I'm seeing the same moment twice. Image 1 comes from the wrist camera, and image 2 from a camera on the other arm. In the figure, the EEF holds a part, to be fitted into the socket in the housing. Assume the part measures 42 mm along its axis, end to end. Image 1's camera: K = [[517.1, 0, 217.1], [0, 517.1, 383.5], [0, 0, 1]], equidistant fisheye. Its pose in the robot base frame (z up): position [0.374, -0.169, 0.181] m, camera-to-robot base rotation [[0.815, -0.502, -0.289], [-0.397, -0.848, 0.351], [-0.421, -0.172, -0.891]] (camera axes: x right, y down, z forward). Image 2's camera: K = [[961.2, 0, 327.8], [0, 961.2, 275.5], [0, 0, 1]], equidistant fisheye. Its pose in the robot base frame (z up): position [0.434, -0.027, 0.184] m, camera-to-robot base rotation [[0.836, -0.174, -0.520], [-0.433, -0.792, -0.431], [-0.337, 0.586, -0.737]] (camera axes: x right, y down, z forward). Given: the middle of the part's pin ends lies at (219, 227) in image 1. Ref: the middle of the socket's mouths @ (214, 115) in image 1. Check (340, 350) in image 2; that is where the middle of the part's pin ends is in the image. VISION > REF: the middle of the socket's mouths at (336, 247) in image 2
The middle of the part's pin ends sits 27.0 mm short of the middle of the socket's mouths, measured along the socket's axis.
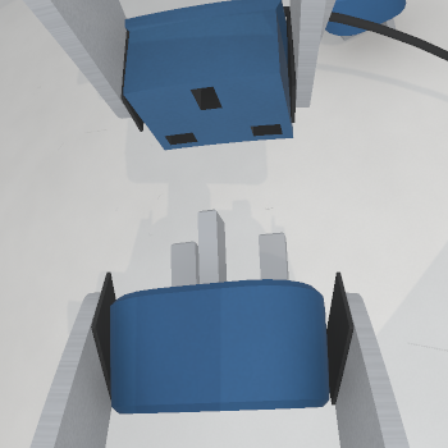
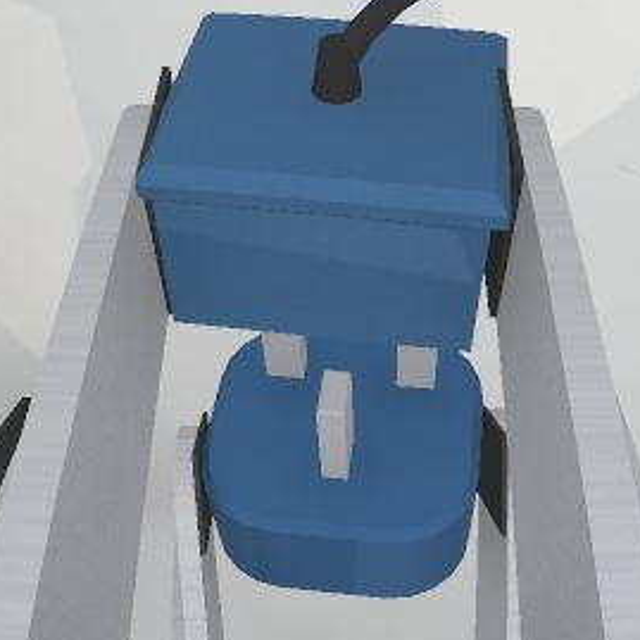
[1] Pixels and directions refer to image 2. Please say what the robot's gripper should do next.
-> Tilt the part's tail end 2° left, pivoting on its leading end. Shift the part 1 mm left and 5 mm toward the camera. Then push it straight in.
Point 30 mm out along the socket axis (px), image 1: (213, 231)
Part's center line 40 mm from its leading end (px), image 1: (225, 402)
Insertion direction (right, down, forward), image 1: [0.01, -1.00, 0.04]
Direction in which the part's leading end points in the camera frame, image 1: [-0.03, -1.00, 0.05]
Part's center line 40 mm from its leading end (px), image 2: (348, 488)
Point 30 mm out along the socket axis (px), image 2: (335, 391)
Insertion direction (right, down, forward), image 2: [0.00, -0.68, -0.73]
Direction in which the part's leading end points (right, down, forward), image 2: [-0.04, -0.69, -0.72]
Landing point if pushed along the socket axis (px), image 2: (341, 217)
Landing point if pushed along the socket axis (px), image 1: (219, 126)

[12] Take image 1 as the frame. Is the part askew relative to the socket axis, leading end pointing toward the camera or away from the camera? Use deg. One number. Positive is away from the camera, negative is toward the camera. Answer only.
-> 1
